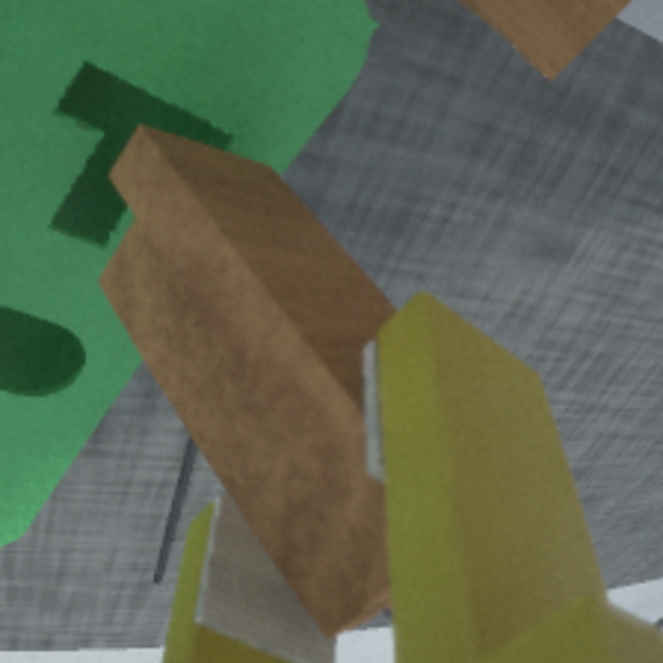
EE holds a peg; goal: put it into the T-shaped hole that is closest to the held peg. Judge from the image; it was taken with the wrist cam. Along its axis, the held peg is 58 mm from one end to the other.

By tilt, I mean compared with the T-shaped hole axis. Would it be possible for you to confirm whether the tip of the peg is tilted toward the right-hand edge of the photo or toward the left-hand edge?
It is tilted toward the left-hand edge.

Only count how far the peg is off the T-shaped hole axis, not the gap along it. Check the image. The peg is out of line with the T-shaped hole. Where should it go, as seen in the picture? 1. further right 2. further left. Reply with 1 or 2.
2

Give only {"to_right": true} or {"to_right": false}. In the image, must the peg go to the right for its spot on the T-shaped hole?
{"to_right": false}

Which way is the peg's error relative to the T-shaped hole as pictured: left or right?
Right

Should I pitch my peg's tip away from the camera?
Yes.

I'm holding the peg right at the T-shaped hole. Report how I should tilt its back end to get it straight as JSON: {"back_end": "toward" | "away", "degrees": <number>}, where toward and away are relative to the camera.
{"back_end": "toward", "degrees": 11}

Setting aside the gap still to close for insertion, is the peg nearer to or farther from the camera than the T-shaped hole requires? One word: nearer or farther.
farther

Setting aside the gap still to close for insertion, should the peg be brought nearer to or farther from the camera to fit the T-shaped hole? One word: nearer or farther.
nearer
